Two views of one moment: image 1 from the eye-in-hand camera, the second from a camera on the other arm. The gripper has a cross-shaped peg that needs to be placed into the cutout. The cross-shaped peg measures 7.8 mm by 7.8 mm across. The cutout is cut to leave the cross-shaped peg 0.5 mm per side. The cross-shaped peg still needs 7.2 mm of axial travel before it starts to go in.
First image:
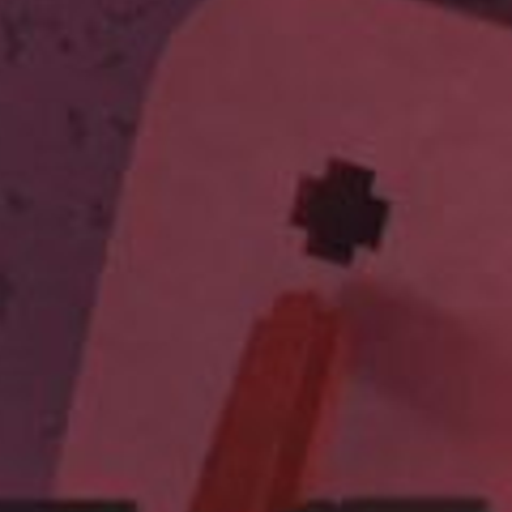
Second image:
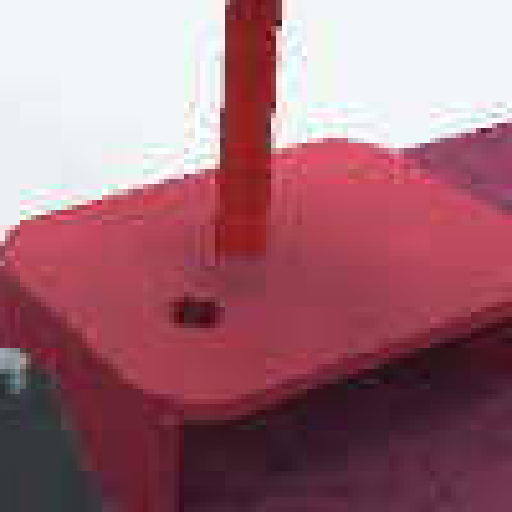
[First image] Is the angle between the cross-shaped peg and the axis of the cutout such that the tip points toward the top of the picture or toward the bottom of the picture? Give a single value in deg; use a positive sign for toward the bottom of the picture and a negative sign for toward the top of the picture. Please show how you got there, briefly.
Tip at [302, 334]
30 mm back along its center line: [257, 482]
If it were straight, that would be at [156, 380]
The difference has a component of 124.1 px toward the bottom of the picture
At about 13.77 px/mm, that's 124.1 / 13.77 = 9.0 mm
Its back end leans asin(9.0 / 30) = 17° that way, so its tip points toward the top of the picture
Final answer: -17

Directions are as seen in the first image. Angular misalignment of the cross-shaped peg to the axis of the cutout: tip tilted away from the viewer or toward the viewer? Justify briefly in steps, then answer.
Tip at [302, 334]
30 mm back along its center line: [257, 482]
If it were straight, that would be at [156, 380]
The difference has a component of 65.3 px toward the viewer
At about 12.22 px/mm, that's 65.3 / 12.22 = 5.3 mm
Its back end leans asin(5.3 / 30) = 10° that way, so its tip points away from the viewer
Final answer: away

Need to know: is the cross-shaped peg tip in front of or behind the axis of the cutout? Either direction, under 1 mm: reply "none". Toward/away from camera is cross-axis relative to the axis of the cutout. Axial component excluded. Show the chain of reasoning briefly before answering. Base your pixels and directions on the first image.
The first image: tip at [302, 334], cutout at [339, 212]
The second image: tip at [240, 253], cutout at [195, 312]
Let g be the gap along the axis, d the offset away from the first image's camera, and s the offset downward in the first image
s ≈ 9.5 mm
In the first image it looks 4.6 mm out along the axis: 0.35 g + 0.93 d - 0.06 s = 4.6
In the second image it looks 10.3 mm out along the axis: 0.84 g - 0.21 d + 0.51 s = 10.3
Solving: g = 7.2 mm, d = 2.8 mm
Final answer: behind

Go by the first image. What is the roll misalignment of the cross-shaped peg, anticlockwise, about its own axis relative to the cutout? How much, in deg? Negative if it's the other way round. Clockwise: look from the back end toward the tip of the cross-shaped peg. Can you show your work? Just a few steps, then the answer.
Across its tip, its midline runs from [258, 338] to [347, 331]
Matched to the cutout, that would run from [258, 324] to [346, 344]
So it's rolled about 18° anticlockwise
Final answer: 18

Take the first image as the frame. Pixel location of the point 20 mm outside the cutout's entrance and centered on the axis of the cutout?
[253, 227]

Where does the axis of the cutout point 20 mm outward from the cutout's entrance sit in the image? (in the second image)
[206, 204]

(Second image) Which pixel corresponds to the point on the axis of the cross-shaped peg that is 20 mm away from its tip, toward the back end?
[247, 130]

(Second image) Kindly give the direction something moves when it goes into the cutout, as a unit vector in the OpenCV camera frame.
[-0.02, 0.83, 0.56]

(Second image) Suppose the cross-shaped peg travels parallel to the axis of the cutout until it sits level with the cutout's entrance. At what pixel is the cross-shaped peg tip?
[236, 290]

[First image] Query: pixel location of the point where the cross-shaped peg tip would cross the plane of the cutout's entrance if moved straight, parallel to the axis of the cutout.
[331, 325]
